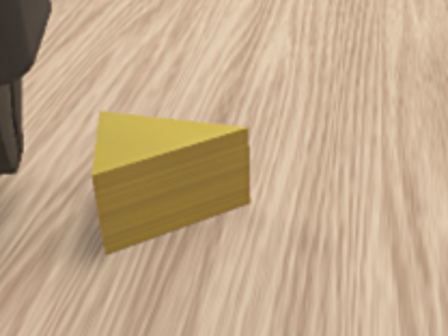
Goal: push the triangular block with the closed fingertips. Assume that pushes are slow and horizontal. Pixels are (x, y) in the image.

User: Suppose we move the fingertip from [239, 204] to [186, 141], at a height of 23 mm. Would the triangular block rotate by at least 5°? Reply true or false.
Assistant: true
